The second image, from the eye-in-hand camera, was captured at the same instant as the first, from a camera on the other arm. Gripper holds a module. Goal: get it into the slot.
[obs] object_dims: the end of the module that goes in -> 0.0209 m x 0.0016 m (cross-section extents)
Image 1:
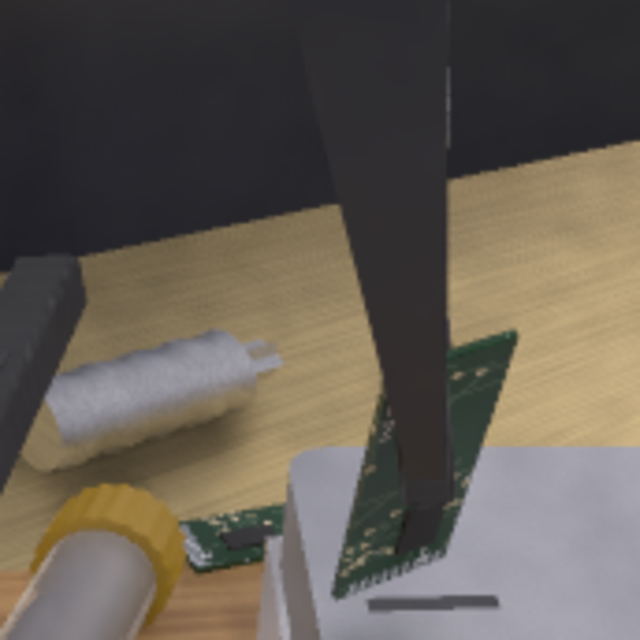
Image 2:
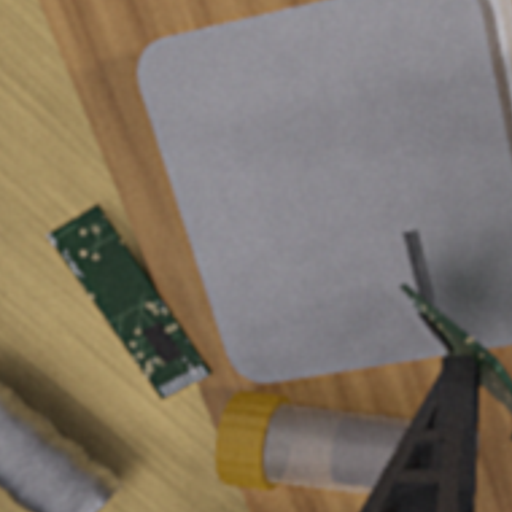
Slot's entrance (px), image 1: (433, 603)
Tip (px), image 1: (388, 575)
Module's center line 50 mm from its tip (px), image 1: (438, 406)
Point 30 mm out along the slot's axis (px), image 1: (455, 449)
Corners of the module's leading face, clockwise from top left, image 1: (330, 594), (440, 550), (444, 558), (334, 602)
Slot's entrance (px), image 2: (421, 277)
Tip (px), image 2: (426, 318)
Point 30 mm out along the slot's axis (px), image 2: (392, 317)
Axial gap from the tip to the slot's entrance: 0.59 cm
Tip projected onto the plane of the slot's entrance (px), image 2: (430, 310)
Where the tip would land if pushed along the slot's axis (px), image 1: (384, 605)
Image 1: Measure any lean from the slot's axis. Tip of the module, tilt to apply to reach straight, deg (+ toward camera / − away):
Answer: 27.0°
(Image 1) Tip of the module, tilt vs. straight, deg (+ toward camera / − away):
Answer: -27.0°
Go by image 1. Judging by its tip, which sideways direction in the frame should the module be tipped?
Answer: Right
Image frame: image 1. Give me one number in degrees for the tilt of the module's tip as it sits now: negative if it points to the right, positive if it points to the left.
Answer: +5.1°
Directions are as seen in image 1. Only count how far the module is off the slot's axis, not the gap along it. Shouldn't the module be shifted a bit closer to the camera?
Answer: No
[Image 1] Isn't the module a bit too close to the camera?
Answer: Yes
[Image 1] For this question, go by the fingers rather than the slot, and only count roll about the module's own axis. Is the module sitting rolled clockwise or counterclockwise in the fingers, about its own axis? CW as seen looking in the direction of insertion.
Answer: Counterclockwise
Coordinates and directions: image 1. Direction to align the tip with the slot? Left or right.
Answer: Right
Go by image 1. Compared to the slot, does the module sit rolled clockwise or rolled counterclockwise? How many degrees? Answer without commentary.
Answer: Counterclockwise, 20.6°
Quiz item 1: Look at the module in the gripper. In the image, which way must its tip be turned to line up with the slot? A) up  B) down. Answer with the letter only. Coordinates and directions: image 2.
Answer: A
